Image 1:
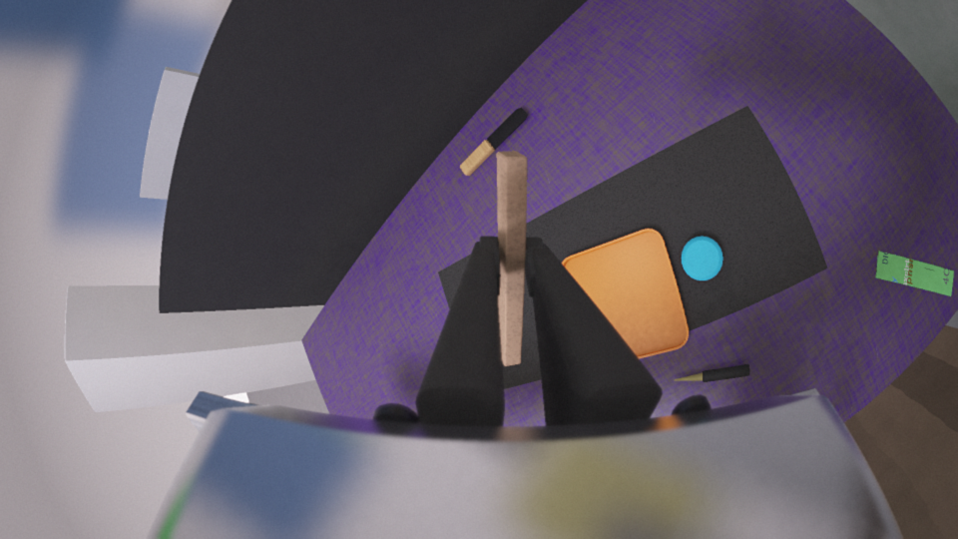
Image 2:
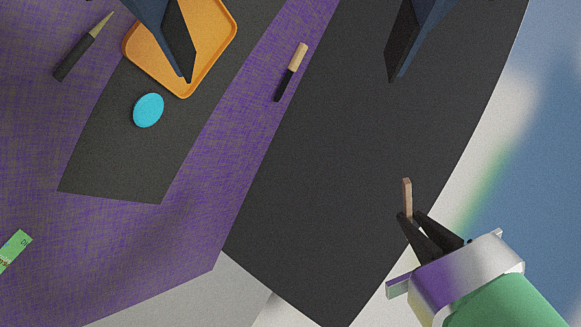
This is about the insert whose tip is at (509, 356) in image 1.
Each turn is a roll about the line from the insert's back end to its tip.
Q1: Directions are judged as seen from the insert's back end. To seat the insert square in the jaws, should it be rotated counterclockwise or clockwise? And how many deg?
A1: 12 deg clockwise
